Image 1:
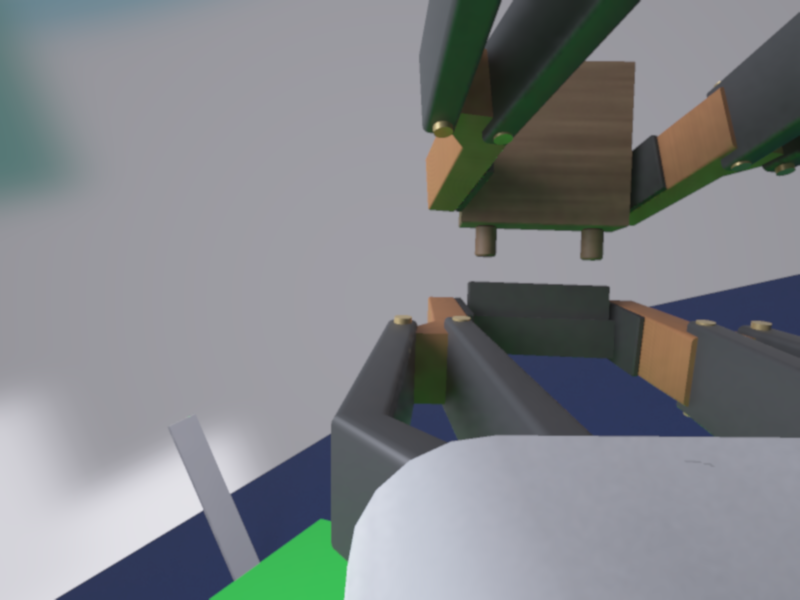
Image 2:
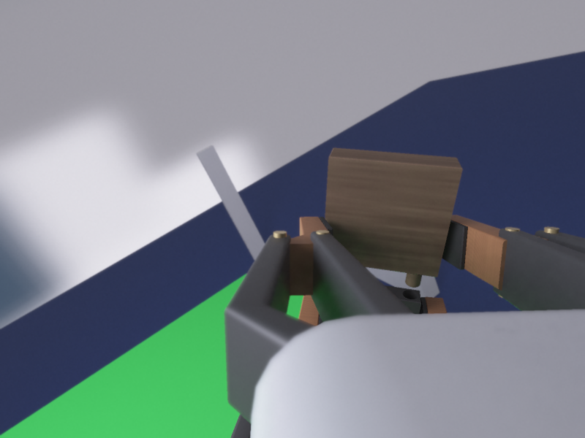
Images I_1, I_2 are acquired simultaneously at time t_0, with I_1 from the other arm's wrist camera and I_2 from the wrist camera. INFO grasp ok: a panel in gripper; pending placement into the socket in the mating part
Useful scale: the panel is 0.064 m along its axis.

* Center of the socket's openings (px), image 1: (536, 283)
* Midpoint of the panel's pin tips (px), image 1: (538, 258)
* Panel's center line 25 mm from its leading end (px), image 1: (541, 184)
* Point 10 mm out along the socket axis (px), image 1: (537, 254)
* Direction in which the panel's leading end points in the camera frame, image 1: [-0.04, 1.00, 0.01]
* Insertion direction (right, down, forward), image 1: [-0.04, 1.00, 0.01]
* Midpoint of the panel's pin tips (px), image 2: (376, 278)
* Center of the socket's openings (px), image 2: (374, 289)
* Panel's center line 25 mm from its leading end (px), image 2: (382, 235)
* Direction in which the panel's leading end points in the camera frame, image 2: [-0.02, 0.89, 0.45]
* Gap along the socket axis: 8.5 mm
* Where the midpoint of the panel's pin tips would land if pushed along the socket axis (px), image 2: (374, 292)
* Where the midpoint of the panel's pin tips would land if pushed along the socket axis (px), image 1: (537, 283)
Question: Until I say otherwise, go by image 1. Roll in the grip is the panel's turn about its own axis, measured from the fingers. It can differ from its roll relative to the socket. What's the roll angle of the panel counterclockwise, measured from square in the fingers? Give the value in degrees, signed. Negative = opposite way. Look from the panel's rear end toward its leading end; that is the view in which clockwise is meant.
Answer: -17
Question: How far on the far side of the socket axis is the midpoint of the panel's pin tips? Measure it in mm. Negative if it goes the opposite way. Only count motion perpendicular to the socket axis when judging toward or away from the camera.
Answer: -2.3
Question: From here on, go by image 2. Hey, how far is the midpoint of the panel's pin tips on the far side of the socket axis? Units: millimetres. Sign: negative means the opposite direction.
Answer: -2.4
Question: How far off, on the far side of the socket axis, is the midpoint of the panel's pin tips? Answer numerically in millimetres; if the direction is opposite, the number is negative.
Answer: -2.4
